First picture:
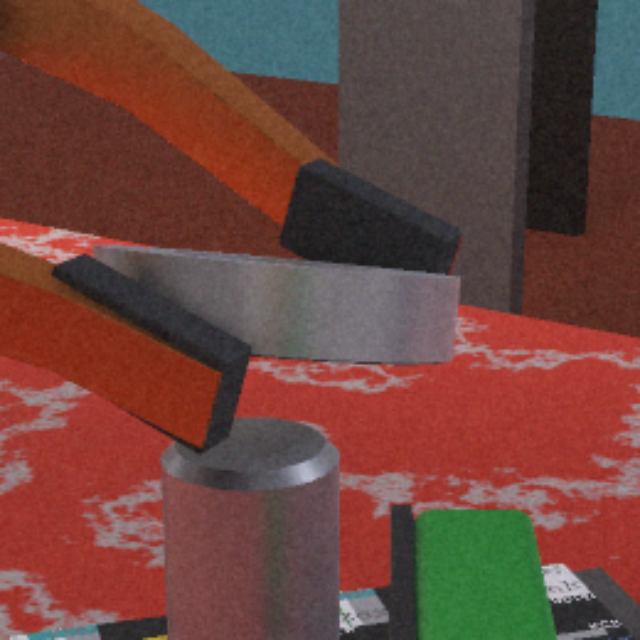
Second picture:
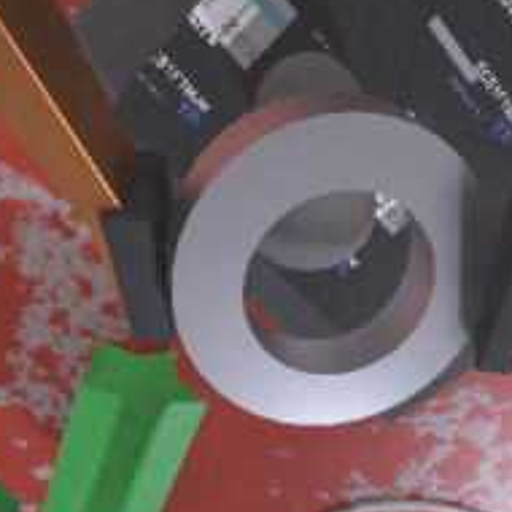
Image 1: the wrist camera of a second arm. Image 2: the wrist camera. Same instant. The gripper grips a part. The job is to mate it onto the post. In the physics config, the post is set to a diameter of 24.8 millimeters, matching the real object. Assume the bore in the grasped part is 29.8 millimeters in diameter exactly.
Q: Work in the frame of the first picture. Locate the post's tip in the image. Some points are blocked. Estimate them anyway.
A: (250, 442)
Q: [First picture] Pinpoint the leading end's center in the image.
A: (272, 343)
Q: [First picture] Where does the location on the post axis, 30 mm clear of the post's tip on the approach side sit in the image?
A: (246, 231)
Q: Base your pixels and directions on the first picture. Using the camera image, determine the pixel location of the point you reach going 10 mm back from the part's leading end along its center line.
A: (278, 270)
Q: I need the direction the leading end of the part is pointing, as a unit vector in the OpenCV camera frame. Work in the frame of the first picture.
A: [-0.09, 0.99, 0.11]
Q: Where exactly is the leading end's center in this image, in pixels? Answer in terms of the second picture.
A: (323, 258)
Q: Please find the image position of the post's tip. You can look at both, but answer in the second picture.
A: (306, 210)
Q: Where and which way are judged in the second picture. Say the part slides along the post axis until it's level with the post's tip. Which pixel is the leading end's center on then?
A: (323, 222)
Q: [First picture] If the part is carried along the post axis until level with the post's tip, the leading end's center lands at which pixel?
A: (273, 438)
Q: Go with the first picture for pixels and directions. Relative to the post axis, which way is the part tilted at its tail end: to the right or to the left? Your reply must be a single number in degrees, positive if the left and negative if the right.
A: -5
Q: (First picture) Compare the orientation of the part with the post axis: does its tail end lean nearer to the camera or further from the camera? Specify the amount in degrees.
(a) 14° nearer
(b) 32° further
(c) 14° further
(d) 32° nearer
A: c
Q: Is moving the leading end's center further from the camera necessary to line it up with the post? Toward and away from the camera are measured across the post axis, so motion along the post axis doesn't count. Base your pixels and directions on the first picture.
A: no
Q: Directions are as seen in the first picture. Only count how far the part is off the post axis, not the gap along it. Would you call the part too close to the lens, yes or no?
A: No
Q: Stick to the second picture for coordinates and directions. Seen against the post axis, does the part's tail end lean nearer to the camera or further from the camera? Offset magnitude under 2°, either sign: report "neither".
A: nearer
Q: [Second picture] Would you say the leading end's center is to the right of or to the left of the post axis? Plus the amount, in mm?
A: right, 3.0 mm
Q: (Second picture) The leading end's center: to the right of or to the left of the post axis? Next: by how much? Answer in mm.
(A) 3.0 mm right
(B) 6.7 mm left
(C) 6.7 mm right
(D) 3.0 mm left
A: A
